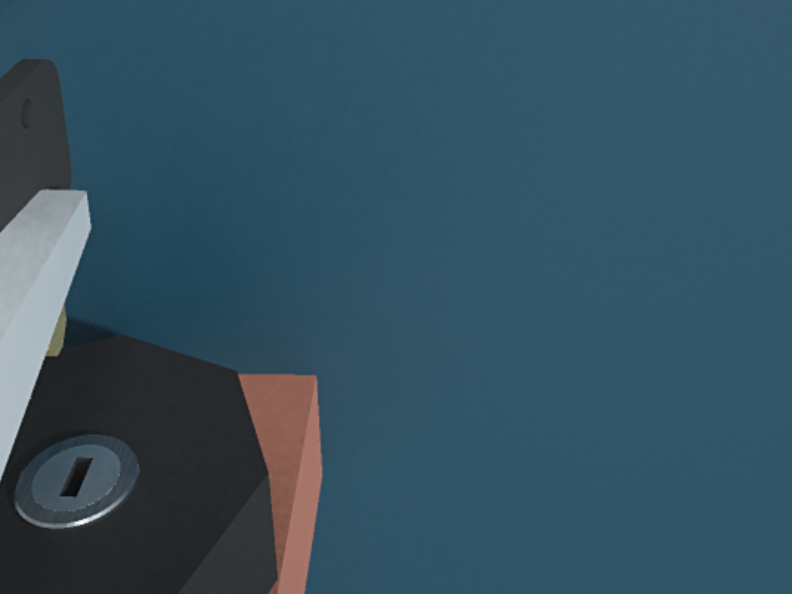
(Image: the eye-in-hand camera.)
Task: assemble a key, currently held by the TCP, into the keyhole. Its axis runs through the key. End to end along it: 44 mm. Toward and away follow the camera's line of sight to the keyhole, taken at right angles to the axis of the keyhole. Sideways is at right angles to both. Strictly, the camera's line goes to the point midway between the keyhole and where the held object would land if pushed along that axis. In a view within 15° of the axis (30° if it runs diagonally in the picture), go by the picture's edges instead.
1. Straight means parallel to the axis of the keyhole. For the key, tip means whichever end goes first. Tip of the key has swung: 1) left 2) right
1

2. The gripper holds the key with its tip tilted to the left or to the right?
The tip is tilted to the left.

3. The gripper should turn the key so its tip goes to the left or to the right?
So the tip goes to the right.

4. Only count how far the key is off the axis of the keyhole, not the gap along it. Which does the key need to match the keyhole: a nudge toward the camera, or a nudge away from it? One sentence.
It needs a nudge toward the camera.
